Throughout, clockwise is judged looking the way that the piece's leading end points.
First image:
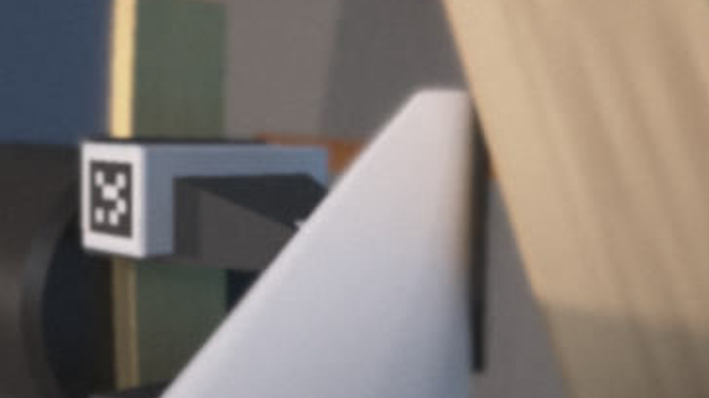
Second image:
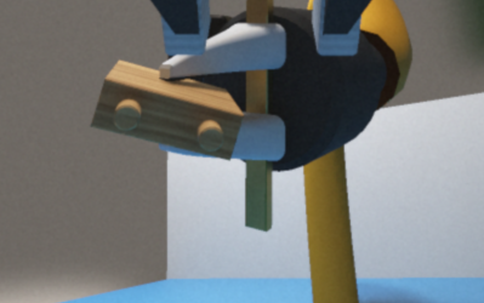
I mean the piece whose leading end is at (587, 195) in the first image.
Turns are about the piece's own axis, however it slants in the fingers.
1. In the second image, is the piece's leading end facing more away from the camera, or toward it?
Toward

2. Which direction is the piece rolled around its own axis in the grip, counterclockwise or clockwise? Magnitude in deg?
16.2° counterclockwise
